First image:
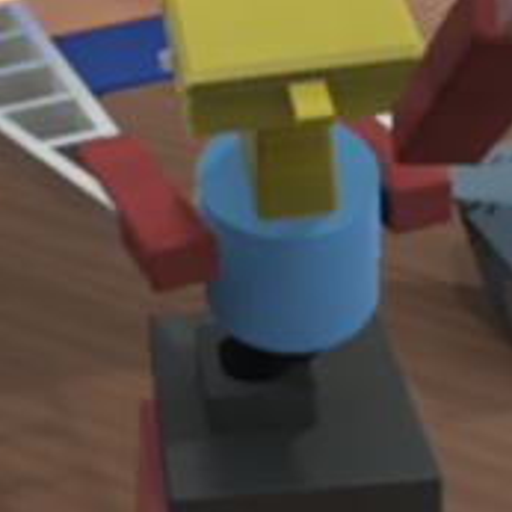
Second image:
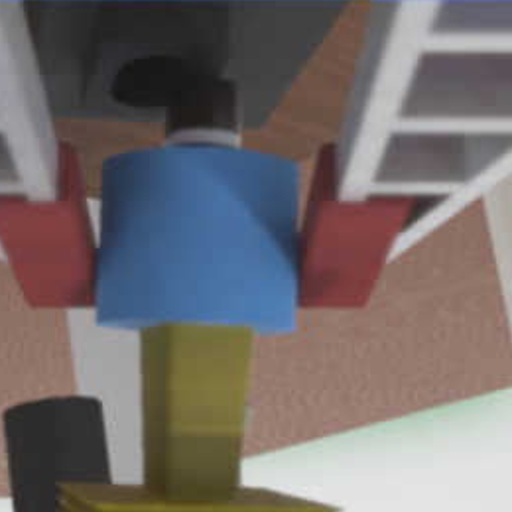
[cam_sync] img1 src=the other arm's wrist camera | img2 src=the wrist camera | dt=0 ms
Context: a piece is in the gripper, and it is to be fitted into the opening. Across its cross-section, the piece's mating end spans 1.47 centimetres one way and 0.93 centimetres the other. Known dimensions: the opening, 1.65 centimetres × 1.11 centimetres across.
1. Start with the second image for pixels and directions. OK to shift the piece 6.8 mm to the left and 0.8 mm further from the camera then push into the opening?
Not yet. Swing the piece's back end 5 deg to the right and 12 deg nearer to the camera, pivoting on its tip. Then make that move, and guide it straight in.

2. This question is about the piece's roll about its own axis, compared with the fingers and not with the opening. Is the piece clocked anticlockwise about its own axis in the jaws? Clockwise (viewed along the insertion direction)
No

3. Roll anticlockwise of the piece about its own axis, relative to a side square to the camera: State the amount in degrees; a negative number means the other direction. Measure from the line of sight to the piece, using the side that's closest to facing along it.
-13
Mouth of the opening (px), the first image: (253, 356)
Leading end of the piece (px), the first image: (291, 336)
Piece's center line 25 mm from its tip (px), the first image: (287, 214)
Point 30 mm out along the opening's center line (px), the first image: (246, 185)
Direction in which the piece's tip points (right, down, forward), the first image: [0.10, 0.79, 0.61]
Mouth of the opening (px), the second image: (153, 82)
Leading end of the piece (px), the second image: (203, 88)
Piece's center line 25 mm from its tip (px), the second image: (196, 270)
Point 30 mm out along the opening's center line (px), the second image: (161, 290)
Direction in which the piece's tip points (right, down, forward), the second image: [0.04, -1.00, 0.05]
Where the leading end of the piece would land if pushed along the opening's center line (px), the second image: (202, 78)
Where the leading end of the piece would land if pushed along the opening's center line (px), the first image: (291, 345)

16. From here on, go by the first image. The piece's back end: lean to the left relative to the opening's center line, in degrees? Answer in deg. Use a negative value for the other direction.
0

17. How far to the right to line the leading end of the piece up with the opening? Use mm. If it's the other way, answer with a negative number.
-6.1

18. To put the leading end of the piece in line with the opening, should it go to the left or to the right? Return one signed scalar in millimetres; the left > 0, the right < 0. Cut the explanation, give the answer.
6.1
